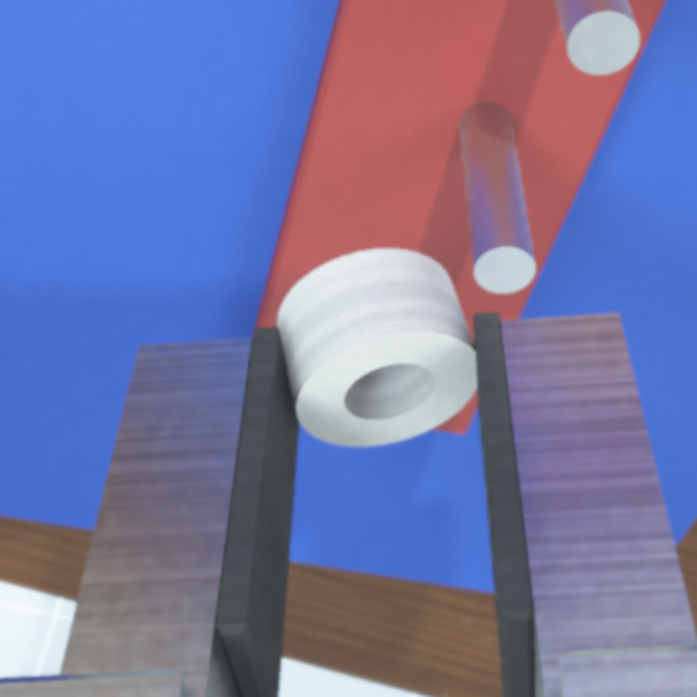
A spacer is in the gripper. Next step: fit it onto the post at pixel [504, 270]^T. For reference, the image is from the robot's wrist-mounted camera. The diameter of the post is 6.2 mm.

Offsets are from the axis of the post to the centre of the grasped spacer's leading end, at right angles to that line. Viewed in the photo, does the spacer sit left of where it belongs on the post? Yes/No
Yes
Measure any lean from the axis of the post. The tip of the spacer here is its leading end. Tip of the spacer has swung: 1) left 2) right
1
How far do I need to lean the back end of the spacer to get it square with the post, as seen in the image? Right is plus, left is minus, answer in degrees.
-13°
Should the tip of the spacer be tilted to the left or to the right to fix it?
The tip should be tilted to the right.
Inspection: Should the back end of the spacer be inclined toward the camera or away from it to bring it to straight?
The back end should be inclined 10° toward the camera.
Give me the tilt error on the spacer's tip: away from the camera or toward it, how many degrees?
Toward the camera, 10°
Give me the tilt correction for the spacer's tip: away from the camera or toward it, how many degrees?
Away from the camera, 10°
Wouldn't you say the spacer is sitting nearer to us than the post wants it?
Yes
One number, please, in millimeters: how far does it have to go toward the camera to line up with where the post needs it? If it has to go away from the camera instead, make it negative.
-4 mm
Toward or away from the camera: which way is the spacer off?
Toward the camera
